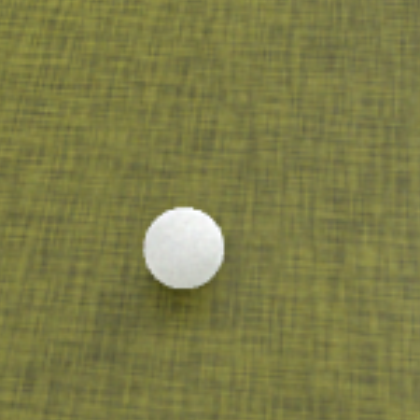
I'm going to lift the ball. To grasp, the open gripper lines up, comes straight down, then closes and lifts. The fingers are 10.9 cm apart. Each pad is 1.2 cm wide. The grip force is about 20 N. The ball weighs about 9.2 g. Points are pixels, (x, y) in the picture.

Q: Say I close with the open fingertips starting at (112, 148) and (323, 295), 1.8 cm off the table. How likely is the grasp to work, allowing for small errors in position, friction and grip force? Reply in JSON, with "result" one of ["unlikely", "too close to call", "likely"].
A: {"result": "unlikely"}
